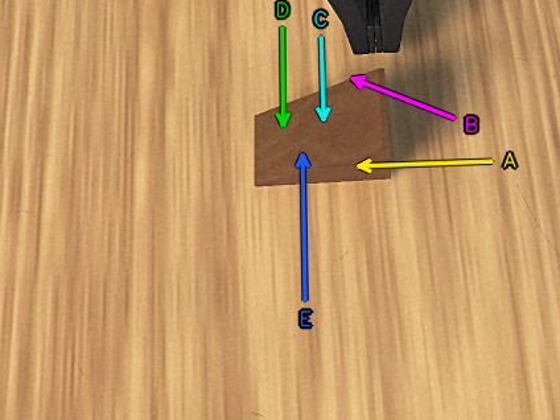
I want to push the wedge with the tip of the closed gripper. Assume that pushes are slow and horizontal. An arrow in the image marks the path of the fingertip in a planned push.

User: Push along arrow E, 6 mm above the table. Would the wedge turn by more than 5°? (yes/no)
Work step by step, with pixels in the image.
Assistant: The push goes from (305, 299) to (302, 155).
In the image, it goes mostly up.
The center of mass is at (337, 136). Projected to the push's height, it's at (339, 142).
The push's line passes left of the center of mass.
Pushing up, left of the center of mass, turns it clockwise.
Answer: yes
